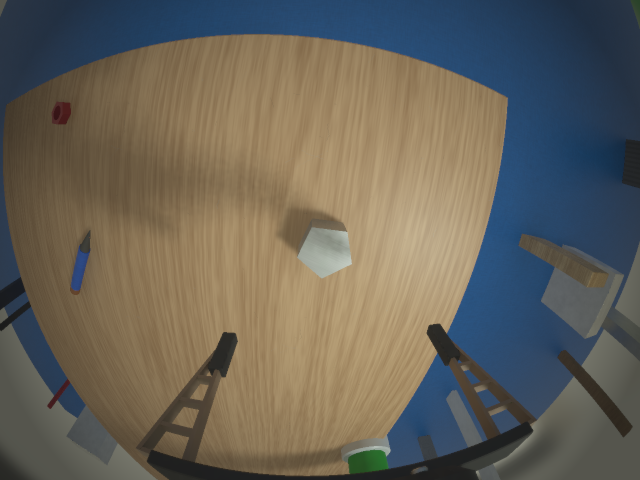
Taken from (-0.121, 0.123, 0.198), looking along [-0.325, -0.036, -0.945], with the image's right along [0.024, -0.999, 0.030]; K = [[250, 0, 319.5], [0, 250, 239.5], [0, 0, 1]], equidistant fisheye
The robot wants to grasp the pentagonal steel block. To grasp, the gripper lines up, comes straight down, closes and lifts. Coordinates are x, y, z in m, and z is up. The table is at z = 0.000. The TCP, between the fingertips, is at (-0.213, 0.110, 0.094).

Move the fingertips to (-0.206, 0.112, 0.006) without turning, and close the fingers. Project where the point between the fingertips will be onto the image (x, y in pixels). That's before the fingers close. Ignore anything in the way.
(324, 261)

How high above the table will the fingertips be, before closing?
0.006 m

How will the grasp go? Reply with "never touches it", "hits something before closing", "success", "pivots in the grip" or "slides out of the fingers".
slides out of the fingers
